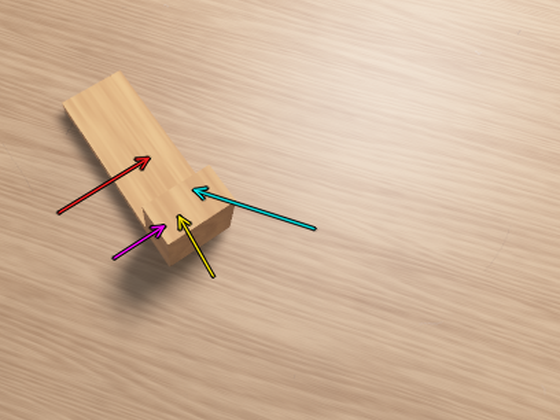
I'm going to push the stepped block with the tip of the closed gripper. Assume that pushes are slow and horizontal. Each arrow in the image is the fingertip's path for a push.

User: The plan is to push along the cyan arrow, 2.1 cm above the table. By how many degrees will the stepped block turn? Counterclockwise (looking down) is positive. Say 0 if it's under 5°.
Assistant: -6
